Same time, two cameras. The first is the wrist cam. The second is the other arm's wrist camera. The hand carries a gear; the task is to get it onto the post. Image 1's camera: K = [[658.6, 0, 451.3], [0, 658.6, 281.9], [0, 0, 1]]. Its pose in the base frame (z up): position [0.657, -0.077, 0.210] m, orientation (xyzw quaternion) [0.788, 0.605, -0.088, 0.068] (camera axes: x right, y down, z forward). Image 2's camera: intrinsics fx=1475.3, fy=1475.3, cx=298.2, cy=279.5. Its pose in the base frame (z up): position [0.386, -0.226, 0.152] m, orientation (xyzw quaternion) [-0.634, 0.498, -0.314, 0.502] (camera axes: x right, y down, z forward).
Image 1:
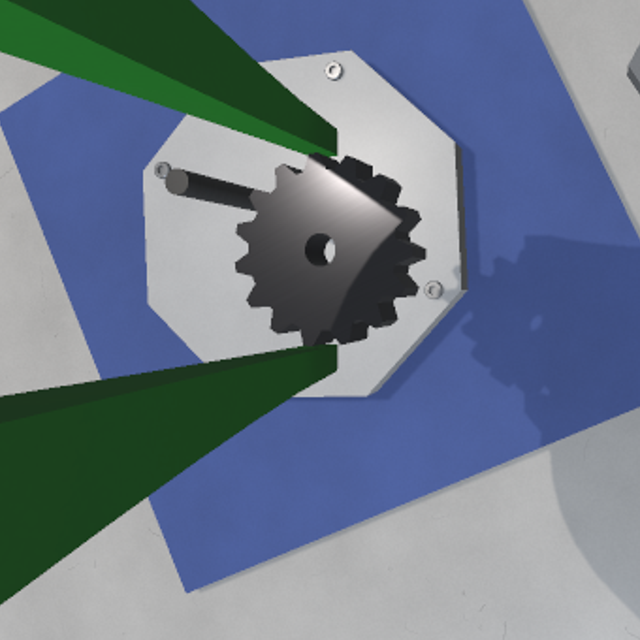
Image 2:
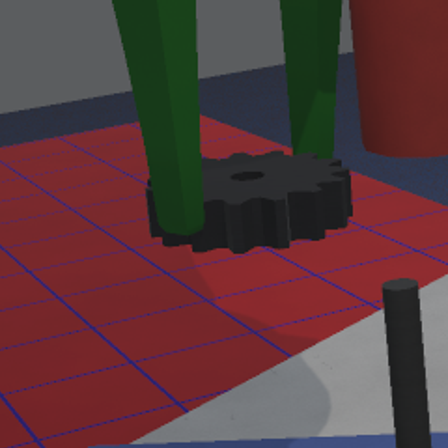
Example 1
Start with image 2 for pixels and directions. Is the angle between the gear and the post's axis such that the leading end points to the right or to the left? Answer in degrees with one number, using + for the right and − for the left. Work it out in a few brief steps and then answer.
Leading end at (251, 222)
10 mm back along its center line: (246, 171)
If it were straight, that would be at (245, 170)
The difference has a component of 1.6 px to the right
At about 5.36 px/mm, that's 1.6 / 5.36 = 0.3 mm
Its rear end leans asin(0.3 / 10) = 2° that way, so its leading end points to the left
Answer: -2

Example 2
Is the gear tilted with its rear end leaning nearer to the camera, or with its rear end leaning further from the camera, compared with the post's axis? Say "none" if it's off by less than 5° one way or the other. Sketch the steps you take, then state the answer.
Leading end at (251, 222)
10 mm back along its center line: (246, 171)
If it were straight, that would be at (245, 170)
The difference has a component of 0.2 px nearer to the camera
At about 1.23 px/mm, that's 0.2 / 1.23 = 0.2 mm
Its rear end leans asin(0.2 / 10) = 1° that way, so its leading end points further from the camera
Answer: none

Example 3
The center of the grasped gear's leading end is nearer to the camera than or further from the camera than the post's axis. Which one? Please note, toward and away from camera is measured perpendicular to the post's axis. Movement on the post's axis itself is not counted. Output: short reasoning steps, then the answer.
Image 2: leading end at (251, 222), post at (399, 284)
Image 1: leading end at (339, 251), post at (176, 181)
Let g be the gap along the axis, d the offset away from image 2's camera, and s the offset to the right in image 2
s ≈ -24.9 mm
In image 2 it looks 14.0 mm out along the axis: 0.95 g + 0.31 d + 0.02 s = 14.0
In image 1 it looks -33.4 mm out along the axis: 0.59 g - 0.59 d + 0.55 s = -33.4
Solving: g = 3.3 mm, d = 36.7 mm
Answer: Further

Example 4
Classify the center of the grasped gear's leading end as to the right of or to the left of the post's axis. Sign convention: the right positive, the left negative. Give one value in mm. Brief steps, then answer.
Leading end at (251, 222), post at (399, 284)
Gap along the axis ≈ 3.3 mm
Pushed straight on, it lands at (253, 239)
Its miss has a component of 140.6 px to the left
Scale that way ≈ 5.64 px/mm
Offset = 140.6 / 5.64 = 24.9 mm
Answer: -24.9

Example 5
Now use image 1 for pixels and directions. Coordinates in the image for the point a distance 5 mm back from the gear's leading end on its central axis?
(328, 250)

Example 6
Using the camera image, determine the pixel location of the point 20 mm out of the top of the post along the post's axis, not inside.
(113, 166)

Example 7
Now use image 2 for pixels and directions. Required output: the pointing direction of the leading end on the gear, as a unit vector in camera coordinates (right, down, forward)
[0.07, 0.95, 0.32]

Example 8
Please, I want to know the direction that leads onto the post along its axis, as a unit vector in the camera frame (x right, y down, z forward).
[0.10, 0.95, 0.30]

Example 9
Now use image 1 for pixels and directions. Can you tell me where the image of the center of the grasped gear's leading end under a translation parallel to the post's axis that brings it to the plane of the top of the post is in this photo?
(345, 252)
